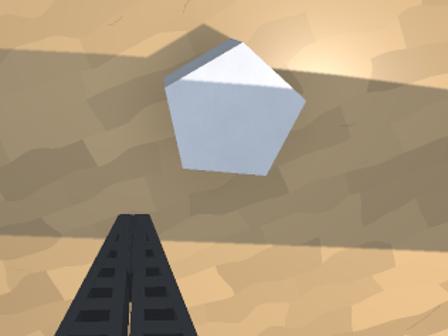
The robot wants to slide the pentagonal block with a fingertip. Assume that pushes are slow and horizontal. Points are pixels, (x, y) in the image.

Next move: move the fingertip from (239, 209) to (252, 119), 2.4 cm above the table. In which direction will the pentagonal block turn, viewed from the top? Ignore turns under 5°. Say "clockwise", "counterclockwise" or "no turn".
counterclockwise
